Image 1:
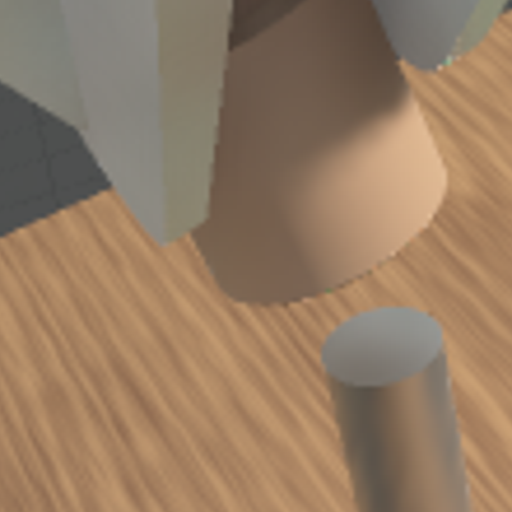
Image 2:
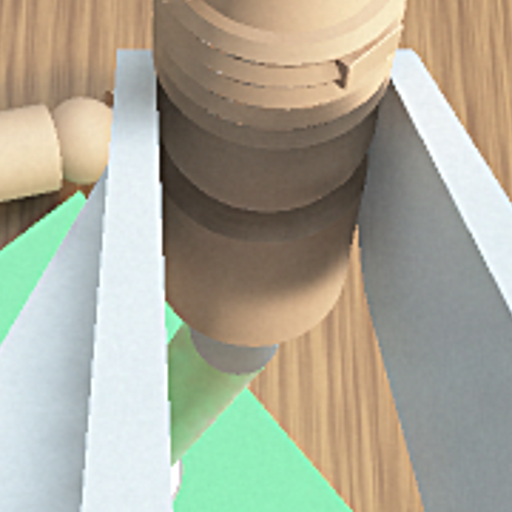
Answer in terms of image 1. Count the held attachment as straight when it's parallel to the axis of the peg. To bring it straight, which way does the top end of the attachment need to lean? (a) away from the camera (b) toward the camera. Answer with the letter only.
b

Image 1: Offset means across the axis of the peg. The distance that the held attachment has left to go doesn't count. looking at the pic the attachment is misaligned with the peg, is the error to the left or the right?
to the left

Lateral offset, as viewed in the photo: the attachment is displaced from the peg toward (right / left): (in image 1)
Left

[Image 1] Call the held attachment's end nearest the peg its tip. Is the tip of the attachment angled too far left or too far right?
Too far right

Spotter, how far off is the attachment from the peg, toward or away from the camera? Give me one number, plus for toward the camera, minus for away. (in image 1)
-3.7 mm

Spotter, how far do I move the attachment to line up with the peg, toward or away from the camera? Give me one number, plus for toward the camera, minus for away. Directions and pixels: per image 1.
+3.7 mm
